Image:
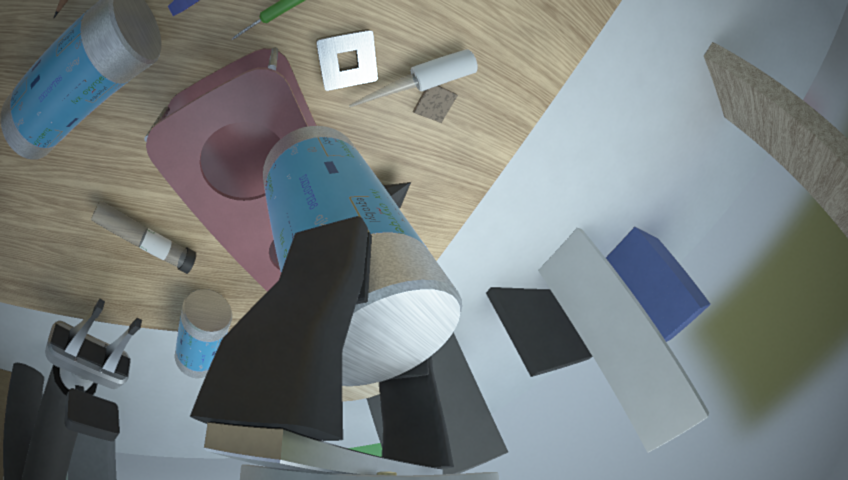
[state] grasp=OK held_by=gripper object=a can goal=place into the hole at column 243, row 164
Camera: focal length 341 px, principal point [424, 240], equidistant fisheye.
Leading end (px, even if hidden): [311, 170]
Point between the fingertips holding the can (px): [373, 292]
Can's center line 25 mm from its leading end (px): [320, 192]
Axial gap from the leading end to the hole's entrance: 24.3 mm
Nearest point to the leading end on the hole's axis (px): [240, 186]

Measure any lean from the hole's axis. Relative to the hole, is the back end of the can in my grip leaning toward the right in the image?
Yes

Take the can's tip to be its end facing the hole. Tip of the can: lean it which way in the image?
Right

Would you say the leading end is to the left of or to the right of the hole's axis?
Right

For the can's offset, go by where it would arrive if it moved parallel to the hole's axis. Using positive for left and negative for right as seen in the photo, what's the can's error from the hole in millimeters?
-42.4 mm

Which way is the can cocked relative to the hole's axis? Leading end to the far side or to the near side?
Far side
